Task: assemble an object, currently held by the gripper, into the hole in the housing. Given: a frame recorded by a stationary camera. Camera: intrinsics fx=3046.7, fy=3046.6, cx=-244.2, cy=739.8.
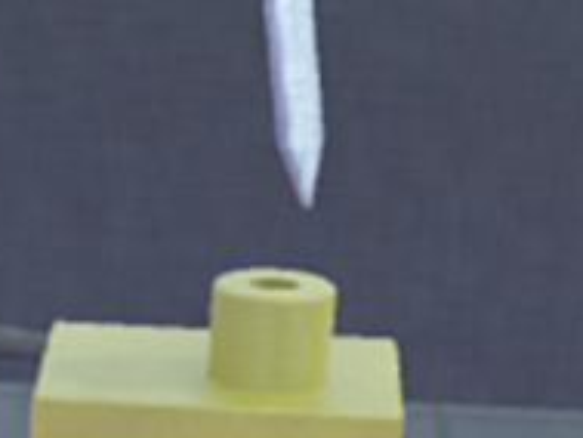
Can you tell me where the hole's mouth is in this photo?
[274, 284]
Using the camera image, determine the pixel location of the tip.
[306, 207]
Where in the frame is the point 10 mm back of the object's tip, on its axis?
[297, 109]
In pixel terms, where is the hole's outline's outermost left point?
[248, 282]
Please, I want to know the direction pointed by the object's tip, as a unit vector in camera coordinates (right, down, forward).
[0.12, 0.98, 0.14]
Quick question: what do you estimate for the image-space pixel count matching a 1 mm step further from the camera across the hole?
2.4
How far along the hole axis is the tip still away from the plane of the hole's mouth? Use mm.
8 mm
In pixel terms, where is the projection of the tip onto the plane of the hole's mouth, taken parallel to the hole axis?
[300, 282]
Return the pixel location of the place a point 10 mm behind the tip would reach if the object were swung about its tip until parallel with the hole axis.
[314, 110]
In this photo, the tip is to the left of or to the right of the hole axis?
right
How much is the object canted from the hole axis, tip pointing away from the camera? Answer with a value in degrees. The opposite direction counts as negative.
-13
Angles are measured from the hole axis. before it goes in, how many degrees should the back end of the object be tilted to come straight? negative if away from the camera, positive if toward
+13°
